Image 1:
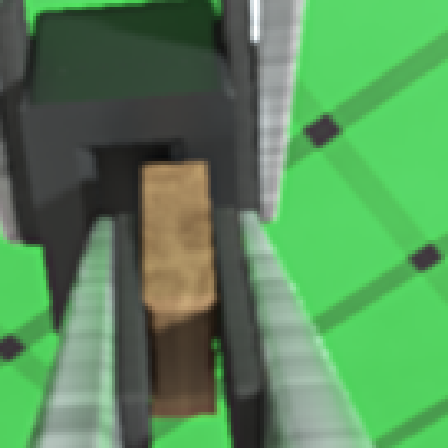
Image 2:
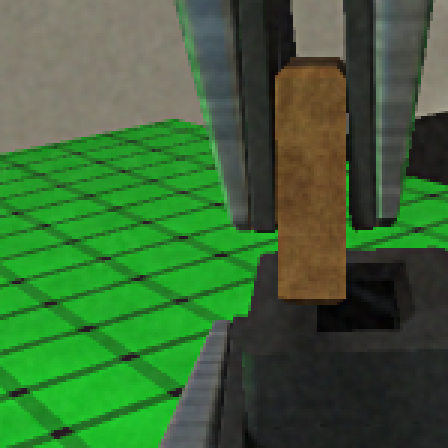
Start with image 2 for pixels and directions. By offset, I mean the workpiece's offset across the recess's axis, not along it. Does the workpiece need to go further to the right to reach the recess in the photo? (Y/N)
Y
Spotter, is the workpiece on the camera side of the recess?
Yes
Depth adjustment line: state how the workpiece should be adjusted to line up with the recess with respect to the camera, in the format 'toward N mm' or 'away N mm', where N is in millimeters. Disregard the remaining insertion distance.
away 1.4 mm
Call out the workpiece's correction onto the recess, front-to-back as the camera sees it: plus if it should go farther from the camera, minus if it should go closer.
+1.4 mm
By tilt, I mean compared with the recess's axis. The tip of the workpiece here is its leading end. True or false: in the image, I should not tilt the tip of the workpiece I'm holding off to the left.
True
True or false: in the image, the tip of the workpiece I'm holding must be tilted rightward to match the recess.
True
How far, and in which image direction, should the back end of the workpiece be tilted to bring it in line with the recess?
2° to the left
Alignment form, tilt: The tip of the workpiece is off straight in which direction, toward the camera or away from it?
The tip is off straight by 3° toward the camera.
